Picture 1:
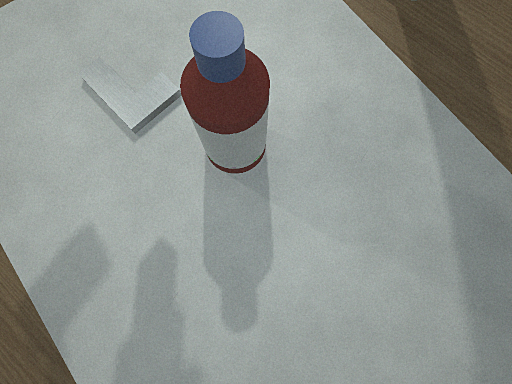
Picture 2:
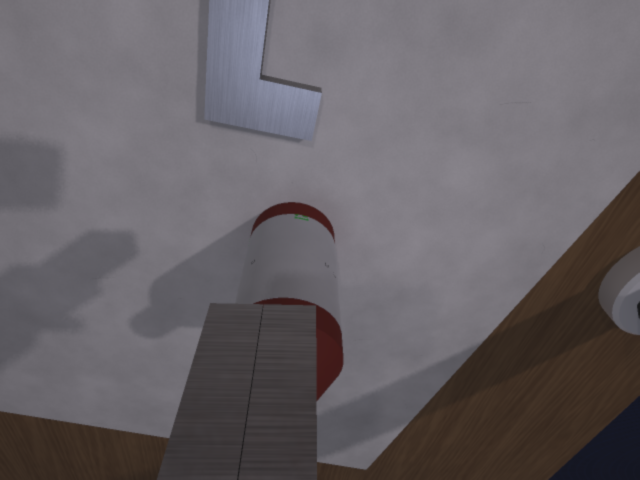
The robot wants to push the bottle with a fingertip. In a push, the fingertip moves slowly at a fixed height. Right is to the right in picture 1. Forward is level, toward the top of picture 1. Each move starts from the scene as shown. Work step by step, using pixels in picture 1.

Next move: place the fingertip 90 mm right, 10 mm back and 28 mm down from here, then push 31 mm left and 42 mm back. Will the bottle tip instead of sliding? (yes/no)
Center of mass: (230, 114)
Path: (265, 11) to (212, 72)
The push is 124 mm up, and the edge of the base is 29 mm past the center of mass.
Tipping takes table friction over about 0.2, and most tables have more.
Answer: yes

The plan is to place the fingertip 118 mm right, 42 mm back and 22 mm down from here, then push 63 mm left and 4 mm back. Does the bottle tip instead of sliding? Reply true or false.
Center of mass: (230, 114)
Path: (315, 50) to (203, 56)
The push is 130 mm up, and the edge of the base is 29 mm past the center of mass.
Tipping takes table friction over about 0.2, and most tables have more.
Answer: true
